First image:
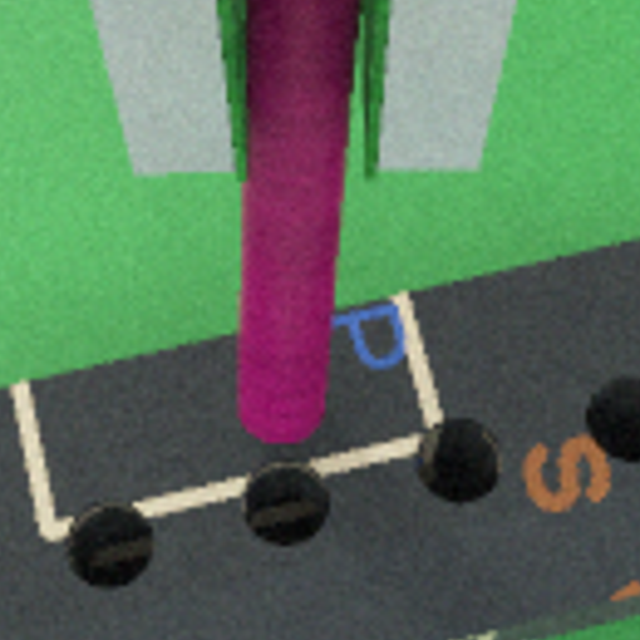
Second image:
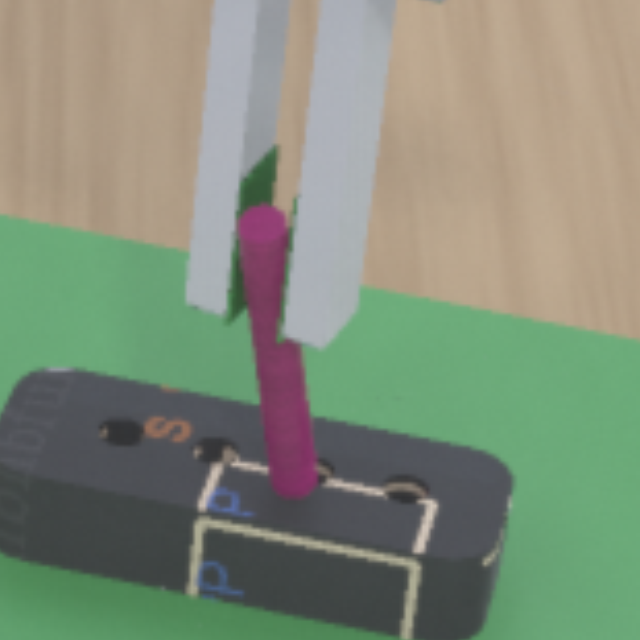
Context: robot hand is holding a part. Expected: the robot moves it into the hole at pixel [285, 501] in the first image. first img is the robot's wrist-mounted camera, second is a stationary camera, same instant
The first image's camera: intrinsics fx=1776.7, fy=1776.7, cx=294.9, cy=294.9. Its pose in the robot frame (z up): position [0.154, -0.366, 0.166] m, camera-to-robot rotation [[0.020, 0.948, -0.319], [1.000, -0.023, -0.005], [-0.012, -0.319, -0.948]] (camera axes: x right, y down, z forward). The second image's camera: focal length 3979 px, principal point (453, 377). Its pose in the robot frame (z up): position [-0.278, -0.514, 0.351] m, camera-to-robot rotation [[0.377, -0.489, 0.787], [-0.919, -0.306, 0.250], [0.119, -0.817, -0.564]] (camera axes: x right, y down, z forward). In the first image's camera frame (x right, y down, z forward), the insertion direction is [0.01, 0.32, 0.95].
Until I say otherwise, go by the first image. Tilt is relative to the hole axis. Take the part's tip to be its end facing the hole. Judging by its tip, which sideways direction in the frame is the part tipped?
Left
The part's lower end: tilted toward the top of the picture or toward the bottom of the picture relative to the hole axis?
Down
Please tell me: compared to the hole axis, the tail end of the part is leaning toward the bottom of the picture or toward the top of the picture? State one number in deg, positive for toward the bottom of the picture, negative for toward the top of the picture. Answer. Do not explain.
-17.5
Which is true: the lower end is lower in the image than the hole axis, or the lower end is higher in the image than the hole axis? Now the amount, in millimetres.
6.4 mm higher
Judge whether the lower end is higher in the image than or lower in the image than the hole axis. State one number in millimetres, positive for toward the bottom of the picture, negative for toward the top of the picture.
-6.4
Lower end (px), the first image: (281, 407)
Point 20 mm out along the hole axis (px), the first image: (280, 434)
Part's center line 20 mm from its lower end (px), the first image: (290, 236)
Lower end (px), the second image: (294, 479)
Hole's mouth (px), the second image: (310, 470)
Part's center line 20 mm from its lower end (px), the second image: (281, 381)
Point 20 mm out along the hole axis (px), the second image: (325, 347)
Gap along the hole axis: 2.5 mm
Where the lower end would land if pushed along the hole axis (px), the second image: (292, 495)
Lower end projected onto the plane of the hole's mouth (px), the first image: (281, 416)
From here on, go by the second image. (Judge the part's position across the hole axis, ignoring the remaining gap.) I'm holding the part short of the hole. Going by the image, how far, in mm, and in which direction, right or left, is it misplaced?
2.0 mm, left
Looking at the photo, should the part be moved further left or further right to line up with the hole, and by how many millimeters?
Further right, 2.0 mm
